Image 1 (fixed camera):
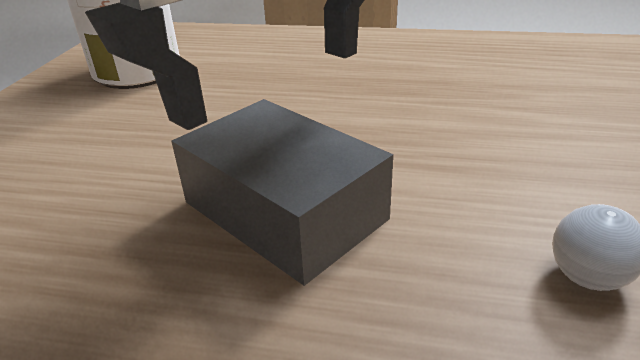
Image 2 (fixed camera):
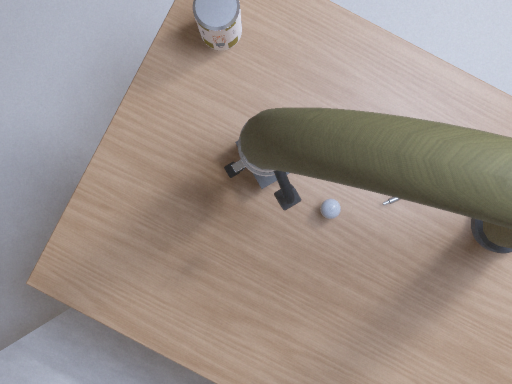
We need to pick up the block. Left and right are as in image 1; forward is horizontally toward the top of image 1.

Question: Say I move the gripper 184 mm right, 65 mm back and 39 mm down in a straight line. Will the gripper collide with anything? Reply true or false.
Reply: false
